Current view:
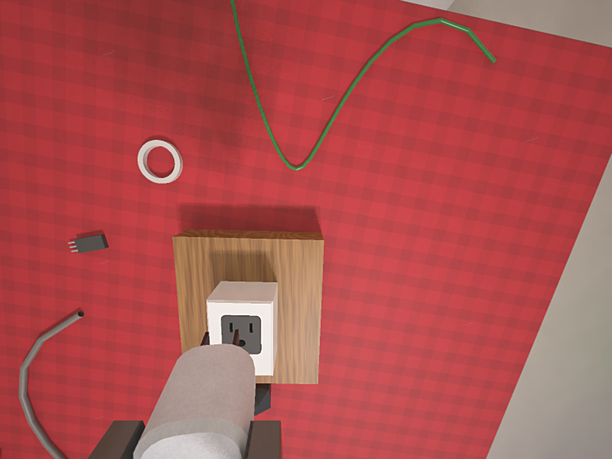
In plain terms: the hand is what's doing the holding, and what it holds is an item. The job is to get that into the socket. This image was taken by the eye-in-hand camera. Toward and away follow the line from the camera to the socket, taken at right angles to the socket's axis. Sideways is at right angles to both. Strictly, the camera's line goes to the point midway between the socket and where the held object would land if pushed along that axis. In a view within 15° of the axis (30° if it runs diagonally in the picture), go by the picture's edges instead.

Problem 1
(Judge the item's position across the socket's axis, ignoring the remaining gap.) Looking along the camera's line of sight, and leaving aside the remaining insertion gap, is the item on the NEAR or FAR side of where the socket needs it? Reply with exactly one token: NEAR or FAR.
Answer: NEAR
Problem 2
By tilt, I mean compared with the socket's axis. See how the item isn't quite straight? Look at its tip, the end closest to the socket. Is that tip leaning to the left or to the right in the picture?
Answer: Left
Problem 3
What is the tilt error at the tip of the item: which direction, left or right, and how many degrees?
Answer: Left, 8°
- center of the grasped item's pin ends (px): (223, 346)
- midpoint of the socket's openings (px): (241, 335)
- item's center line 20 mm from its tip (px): (215, 380)
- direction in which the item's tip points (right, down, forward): [-0.15, -0.22, 0.97]
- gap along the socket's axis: 4.58 cm
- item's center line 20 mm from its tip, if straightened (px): (207, 380)
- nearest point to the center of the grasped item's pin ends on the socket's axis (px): (218, 393)
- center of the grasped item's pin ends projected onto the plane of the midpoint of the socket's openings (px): (245, 298)
